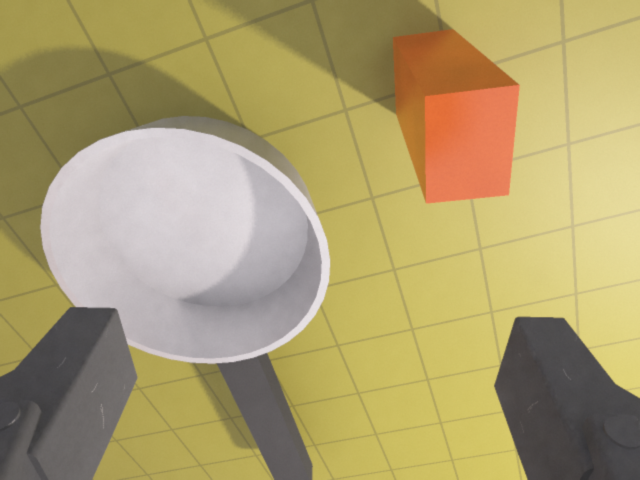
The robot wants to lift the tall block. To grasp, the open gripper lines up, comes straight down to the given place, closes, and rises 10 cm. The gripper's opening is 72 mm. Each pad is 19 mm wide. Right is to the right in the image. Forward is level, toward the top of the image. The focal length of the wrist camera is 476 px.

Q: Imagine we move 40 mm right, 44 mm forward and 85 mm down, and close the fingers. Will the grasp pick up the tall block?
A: No
